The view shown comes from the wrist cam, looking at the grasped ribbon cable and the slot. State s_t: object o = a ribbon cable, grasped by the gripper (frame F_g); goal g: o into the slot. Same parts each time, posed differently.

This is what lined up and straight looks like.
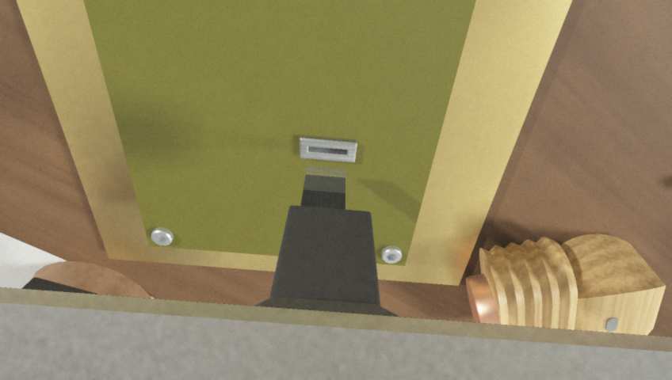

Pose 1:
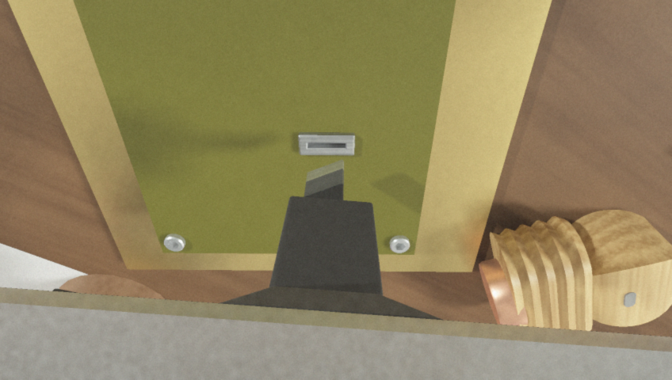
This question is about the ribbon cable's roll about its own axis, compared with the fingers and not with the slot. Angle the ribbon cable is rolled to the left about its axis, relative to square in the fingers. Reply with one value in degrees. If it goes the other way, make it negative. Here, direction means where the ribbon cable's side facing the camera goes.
29

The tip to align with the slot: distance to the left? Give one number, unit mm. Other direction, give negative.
0.0

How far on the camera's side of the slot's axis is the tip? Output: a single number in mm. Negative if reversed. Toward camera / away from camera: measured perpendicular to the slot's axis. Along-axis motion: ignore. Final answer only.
0.1

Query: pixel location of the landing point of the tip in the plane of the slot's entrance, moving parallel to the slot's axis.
(326, 145)

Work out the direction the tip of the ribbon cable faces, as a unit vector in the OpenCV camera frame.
[0.02, -0.58, 0.81]

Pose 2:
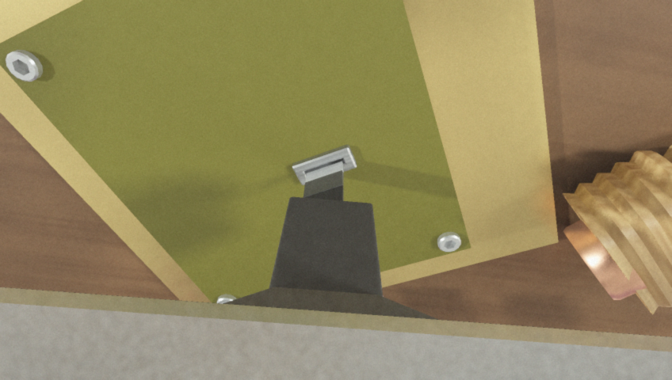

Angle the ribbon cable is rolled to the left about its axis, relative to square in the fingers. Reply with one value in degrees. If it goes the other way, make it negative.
27

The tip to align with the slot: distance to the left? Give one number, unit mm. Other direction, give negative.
0.1

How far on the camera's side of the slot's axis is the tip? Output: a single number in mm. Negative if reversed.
0.0

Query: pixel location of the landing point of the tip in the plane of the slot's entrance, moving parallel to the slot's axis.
(324, 167)

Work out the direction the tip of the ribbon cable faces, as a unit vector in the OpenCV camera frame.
[0.01, -0.57, 0.82]

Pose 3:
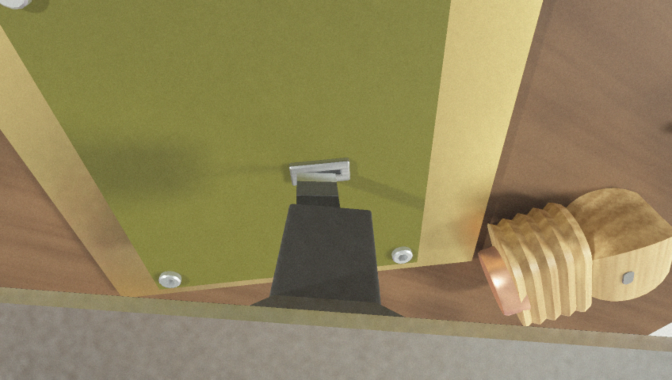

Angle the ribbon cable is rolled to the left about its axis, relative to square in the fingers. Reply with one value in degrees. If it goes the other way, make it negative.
0

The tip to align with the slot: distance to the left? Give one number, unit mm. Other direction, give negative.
-1.0

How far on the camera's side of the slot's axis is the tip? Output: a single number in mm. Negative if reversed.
1.2

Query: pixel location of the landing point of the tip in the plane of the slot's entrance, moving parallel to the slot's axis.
(315, 171)

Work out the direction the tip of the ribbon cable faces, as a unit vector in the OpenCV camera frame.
[-0.07, -0.53, 0.84]

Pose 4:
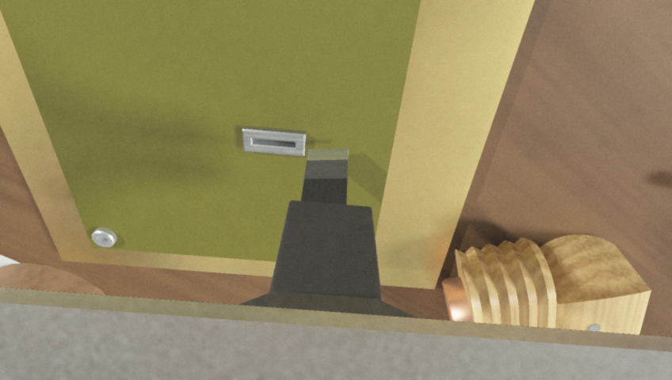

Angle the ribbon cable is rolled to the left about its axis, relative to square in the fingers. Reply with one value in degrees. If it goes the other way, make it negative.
9

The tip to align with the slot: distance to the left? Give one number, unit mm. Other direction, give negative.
12.9

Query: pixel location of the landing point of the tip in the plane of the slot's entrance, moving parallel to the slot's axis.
(328, 147)

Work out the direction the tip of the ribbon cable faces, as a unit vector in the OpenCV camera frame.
[0.05, -0.71, 0.70]

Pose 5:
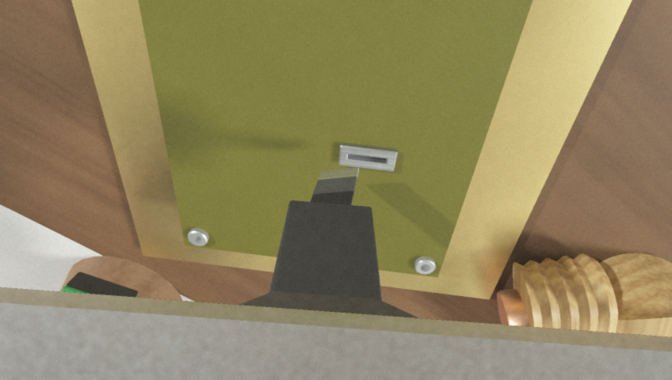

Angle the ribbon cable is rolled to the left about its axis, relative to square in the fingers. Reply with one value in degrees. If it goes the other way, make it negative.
17

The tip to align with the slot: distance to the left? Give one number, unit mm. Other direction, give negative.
-6.6

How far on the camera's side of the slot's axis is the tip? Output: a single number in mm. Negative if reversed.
0.5

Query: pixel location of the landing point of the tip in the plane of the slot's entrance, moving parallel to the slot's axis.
(342, 155)

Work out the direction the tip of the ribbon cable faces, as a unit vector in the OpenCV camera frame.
[0.16, -0.55, 0.82]

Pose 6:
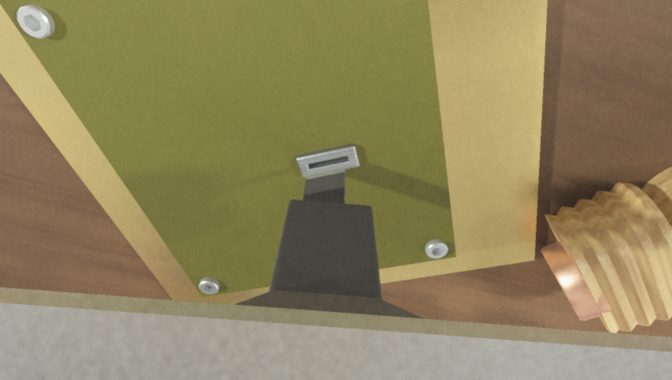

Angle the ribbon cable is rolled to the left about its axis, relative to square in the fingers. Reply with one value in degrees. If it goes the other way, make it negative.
19

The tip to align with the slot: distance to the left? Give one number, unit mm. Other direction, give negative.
-0.4

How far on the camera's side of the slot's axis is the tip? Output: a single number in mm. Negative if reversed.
-0.1

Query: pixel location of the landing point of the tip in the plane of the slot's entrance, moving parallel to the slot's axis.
(326, 163)

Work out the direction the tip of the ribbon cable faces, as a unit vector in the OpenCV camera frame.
[0.02, -0.58, 0.82]

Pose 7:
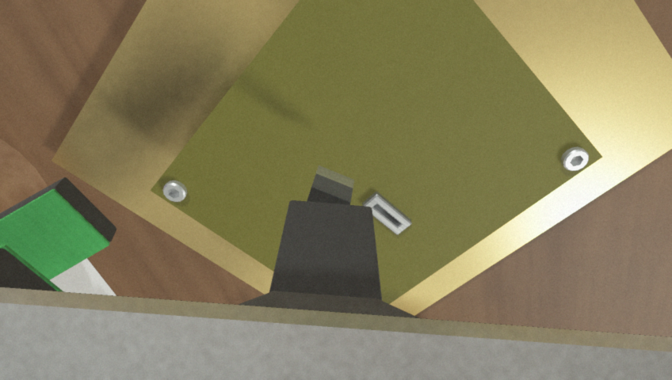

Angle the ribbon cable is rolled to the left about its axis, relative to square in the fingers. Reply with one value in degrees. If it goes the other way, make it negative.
-16

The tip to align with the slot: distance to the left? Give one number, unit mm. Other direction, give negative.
-13.0

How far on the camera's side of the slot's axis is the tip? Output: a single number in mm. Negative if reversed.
20.1

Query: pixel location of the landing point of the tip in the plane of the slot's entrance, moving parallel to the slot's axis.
(337, 157)

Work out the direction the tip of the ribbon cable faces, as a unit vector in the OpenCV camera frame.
[0.12, -0.53, 0.84]
